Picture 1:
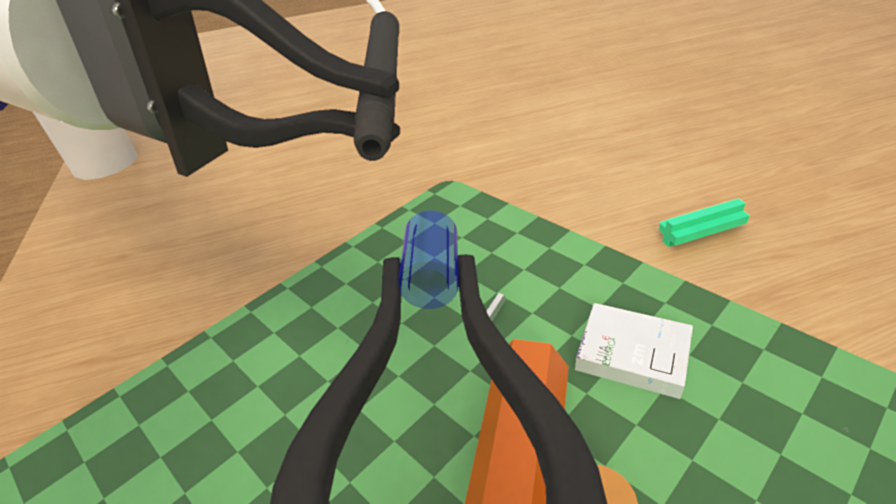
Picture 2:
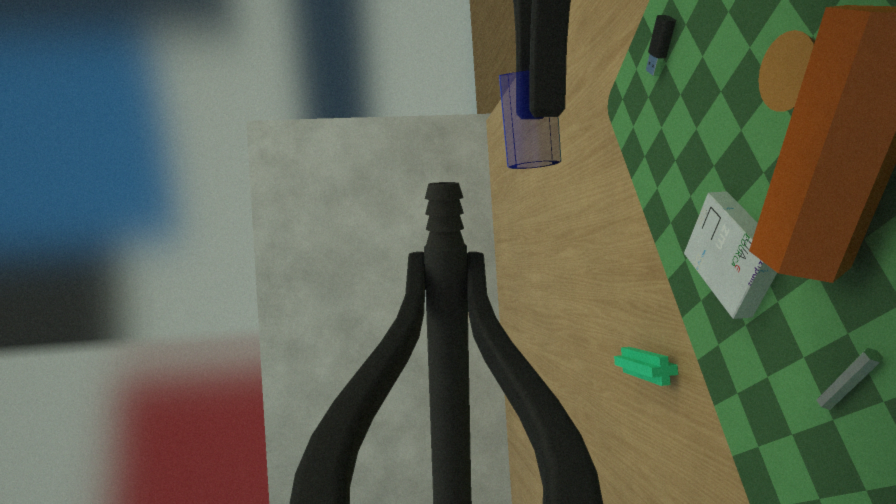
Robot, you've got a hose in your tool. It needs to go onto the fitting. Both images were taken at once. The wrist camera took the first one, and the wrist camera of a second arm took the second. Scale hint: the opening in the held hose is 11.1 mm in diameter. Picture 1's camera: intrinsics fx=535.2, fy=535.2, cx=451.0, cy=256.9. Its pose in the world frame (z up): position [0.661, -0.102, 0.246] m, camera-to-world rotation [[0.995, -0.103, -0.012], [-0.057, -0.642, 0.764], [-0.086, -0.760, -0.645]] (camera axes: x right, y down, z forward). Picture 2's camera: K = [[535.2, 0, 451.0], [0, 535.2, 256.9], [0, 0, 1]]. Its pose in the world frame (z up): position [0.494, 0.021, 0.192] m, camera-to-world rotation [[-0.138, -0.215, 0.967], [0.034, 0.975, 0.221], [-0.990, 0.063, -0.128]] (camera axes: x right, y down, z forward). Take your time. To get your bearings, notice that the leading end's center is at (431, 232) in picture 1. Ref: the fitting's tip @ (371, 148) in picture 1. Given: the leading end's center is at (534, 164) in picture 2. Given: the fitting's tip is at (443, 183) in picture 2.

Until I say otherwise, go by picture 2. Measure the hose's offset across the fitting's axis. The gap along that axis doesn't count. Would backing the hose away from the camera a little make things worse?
Yes

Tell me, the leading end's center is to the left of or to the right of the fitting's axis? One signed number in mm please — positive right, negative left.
+25.9

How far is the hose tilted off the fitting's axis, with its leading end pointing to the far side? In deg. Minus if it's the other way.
+3.9

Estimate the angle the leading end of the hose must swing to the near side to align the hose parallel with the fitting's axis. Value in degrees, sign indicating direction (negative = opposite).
+3.9

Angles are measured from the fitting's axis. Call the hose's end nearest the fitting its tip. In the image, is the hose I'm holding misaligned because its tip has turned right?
Yes

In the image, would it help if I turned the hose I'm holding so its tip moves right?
No

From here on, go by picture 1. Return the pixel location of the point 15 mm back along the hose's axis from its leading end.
(429, 260)

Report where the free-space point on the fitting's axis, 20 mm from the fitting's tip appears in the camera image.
(367, 187)

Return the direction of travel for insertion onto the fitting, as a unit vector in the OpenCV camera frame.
[-0.06, -0.65, 0.76]

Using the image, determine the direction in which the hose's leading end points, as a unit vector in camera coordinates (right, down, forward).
[0.00, -0.57, 0.82]

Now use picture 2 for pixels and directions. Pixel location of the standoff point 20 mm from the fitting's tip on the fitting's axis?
(441, 107)

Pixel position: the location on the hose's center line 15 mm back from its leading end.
(530, 113)

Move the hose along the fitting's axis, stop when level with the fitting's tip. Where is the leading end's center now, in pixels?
(534, 176)

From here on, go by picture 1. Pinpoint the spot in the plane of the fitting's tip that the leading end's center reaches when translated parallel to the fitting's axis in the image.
(430, 226)

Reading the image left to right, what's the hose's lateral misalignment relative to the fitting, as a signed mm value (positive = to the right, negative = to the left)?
+18.0 mm

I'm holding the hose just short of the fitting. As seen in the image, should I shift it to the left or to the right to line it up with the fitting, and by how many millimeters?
To the left, 18.0 mm
